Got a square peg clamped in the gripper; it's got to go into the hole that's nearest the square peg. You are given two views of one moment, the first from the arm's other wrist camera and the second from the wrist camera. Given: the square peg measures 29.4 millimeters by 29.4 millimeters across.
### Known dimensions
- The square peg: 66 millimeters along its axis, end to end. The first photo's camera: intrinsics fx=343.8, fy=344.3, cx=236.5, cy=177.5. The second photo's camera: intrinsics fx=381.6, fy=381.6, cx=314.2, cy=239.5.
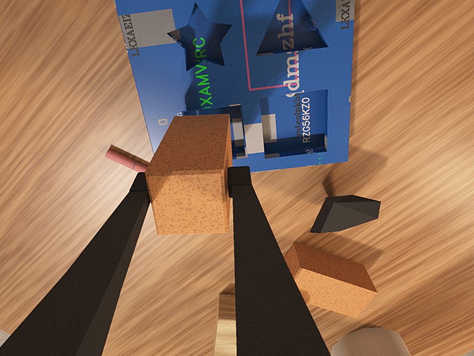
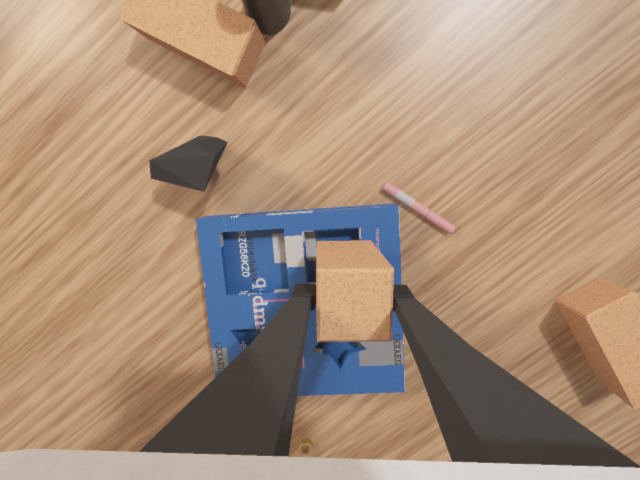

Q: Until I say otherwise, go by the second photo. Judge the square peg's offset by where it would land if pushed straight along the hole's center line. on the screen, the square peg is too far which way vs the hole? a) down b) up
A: a

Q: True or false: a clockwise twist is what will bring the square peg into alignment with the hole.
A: False

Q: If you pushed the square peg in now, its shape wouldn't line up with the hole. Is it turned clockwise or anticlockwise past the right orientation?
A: It's turned clockwise past it.

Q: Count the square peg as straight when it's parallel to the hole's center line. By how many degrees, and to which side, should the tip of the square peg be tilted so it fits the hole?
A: 2.5° to the right

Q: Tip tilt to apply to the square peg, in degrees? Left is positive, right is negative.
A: -2.5°

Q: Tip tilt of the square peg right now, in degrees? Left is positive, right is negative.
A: +2.5°

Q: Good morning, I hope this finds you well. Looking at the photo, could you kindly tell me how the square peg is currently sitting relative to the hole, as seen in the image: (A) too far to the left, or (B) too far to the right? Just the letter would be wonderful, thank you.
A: B

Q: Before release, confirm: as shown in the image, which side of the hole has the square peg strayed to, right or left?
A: Right

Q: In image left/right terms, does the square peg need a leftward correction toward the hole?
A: Yes
